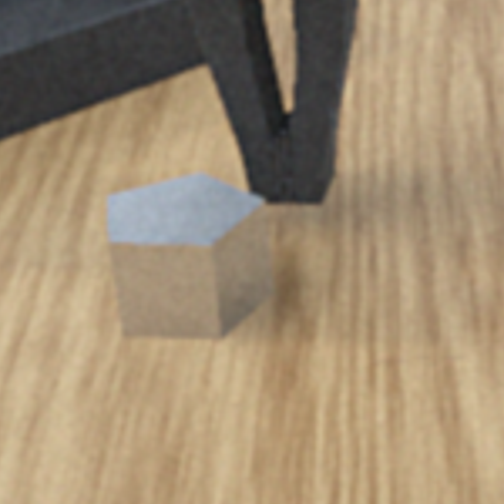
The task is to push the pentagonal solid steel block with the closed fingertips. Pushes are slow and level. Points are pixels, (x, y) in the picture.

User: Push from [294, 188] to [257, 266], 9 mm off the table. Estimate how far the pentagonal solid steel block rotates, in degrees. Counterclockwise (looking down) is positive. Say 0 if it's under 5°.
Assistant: -27
